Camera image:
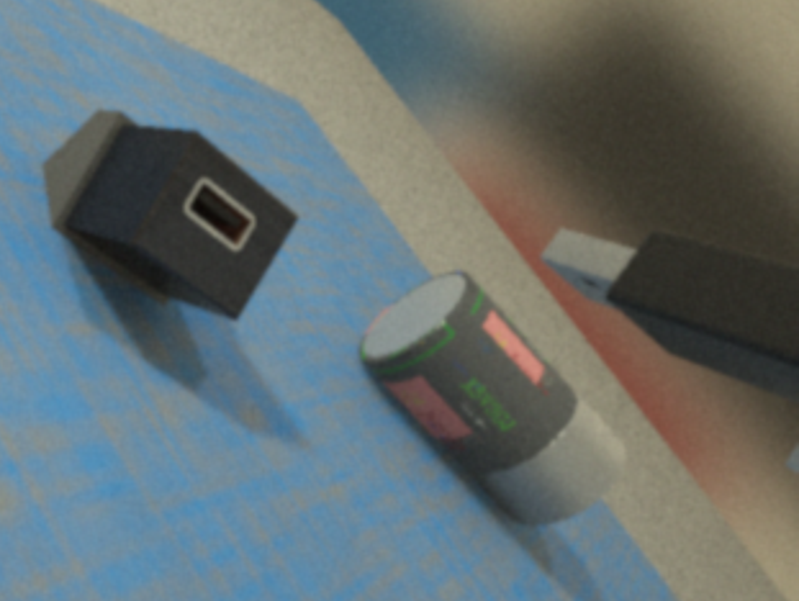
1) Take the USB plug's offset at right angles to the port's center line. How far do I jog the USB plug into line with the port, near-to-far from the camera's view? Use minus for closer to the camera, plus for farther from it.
-19 mm
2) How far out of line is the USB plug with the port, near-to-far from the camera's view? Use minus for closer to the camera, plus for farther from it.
+19 mm
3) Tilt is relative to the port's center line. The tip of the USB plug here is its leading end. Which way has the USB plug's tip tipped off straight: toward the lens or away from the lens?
Away from the lens, by 4°.
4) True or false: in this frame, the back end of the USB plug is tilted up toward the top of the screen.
False
